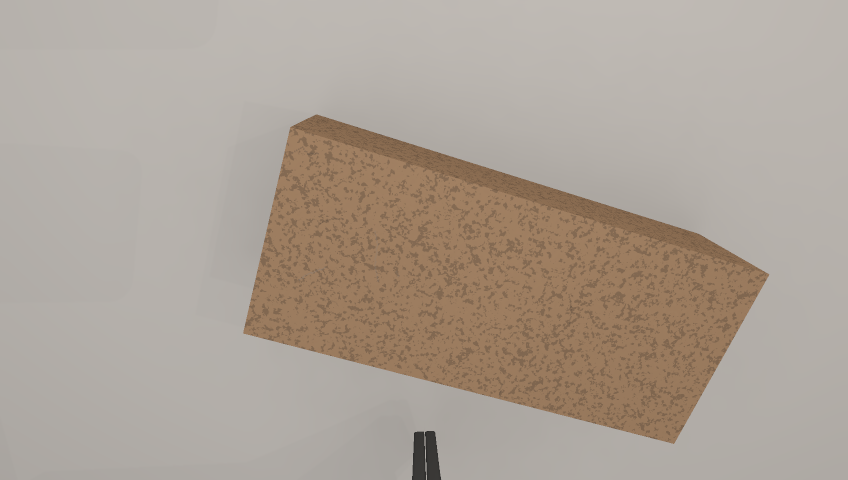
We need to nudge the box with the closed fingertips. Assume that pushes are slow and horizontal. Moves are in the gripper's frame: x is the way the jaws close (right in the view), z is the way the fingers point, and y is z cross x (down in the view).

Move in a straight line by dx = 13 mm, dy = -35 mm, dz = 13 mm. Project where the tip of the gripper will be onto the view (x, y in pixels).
(481, 291)

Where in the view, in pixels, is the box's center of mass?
(494, 278)

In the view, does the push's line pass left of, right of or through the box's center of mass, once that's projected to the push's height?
Through it

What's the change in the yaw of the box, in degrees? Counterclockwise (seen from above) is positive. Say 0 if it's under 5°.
0
